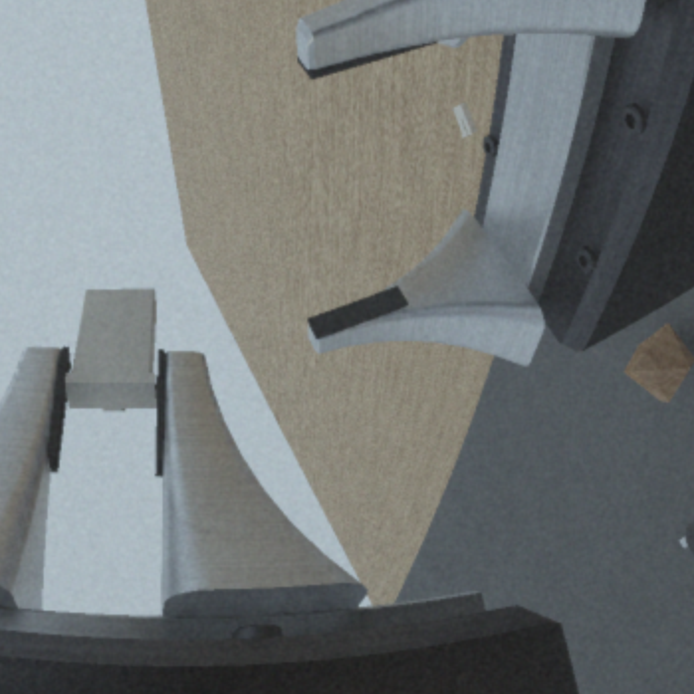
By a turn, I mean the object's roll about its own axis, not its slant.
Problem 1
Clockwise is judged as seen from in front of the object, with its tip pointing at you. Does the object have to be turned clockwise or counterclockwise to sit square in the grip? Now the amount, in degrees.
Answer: counterclockwise, 5°
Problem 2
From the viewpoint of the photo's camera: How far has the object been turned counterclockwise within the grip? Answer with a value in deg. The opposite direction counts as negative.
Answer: 5
